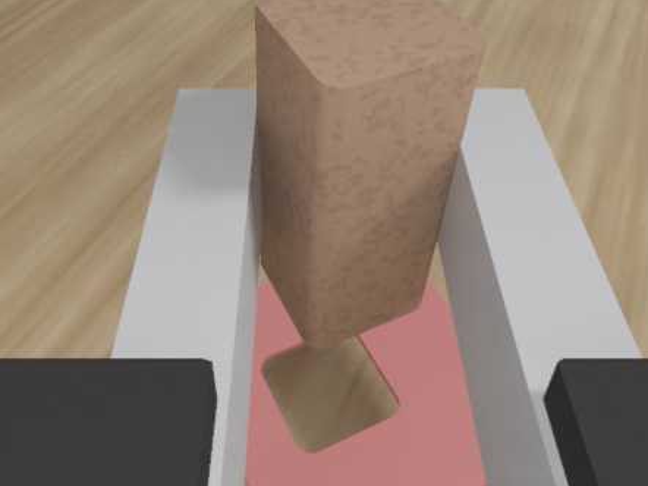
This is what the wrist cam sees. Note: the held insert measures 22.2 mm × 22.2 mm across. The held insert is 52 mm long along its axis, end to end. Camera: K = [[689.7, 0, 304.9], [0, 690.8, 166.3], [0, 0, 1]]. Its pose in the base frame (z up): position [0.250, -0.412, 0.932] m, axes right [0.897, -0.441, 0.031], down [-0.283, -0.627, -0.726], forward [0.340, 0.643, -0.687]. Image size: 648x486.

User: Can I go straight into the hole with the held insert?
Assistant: Yes. It's lined up and straight, so push it straight in.

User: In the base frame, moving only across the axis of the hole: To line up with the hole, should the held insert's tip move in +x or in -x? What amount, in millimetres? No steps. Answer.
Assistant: 0.3 mm +x

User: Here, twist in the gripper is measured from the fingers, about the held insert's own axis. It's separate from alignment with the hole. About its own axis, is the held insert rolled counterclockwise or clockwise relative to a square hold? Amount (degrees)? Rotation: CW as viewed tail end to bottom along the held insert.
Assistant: 26° counterclockwise

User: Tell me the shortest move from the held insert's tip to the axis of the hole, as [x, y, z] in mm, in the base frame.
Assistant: [0.3, 0.1, 0.0]

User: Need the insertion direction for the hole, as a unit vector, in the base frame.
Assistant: [0.00, 0.00, -1.00]
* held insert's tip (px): (339,279)
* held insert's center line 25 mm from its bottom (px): (350,176)
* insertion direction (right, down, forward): [-0.03, 0.73, 0.69]
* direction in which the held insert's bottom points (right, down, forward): [-0.03, 0.73, 0.69]
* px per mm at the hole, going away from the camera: 4.3
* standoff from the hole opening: 36.6 mm
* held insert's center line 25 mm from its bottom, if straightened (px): (350,176)
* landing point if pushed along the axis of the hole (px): (327,386)
